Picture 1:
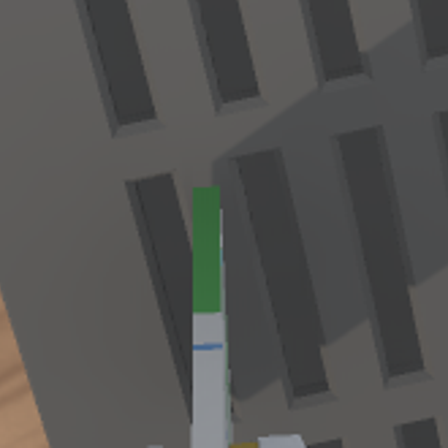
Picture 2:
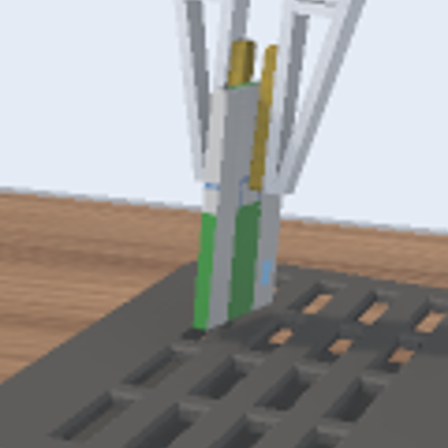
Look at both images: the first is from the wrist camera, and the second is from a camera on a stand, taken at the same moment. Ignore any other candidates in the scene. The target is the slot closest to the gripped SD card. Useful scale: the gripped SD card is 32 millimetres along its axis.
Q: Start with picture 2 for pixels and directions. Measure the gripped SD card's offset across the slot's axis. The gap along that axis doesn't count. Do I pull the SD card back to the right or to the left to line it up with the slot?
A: left

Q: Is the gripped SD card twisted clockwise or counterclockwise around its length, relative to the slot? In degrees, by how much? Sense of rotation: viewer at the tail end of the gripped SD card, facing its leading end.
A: clockwise, 9 deg

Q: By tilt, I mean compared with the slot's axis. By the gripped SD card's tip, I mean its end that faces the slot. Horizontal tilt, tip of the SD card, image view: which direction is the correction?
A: Left

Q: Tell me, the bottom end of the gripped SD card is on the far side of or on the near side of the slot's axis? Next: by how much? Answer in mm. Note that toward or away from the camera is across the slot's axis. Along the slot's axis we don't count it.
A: near side, 0.2 mm
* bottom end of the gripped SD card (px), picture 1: [212, 307]
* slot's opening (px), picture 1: [185, 305]
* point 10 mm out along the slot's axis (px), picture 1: [189, 386]
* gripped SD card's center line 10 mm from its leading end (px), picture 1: [213, 391]
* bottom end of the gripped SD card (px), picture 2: [233, 315]
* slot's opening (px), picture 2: [215, 323]
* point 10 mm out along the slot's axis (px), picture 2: [224, 252]
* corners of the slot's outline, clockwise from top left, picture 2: [183, 337], [225, 306], [246, 309], [206, 341]
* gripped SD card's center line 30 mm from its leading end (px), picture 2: [252, 98]
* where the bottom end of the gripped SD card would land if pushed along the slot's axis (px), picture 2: [232, 325]
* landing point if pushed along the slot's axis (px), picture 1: [212, 296]
